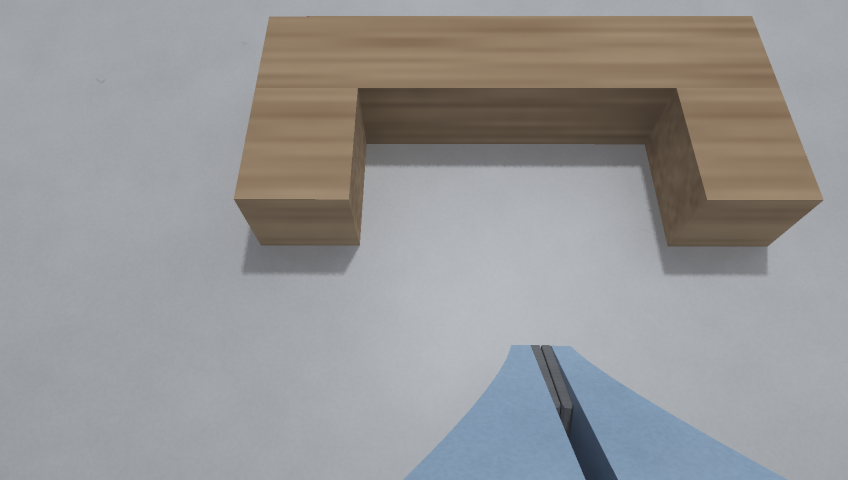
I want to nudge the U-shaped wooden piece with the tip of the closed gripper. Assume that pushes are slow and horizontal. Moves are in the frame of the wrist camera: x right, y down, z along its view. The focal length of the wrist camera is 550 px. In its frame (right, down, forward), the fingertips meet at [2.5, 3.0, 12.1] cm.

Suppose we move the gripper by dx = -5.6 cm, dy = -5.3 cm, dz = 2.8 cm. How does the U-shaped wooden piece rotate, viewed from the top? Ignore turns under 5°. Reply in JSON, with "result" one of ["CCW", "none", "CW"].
{"result": "CW"}
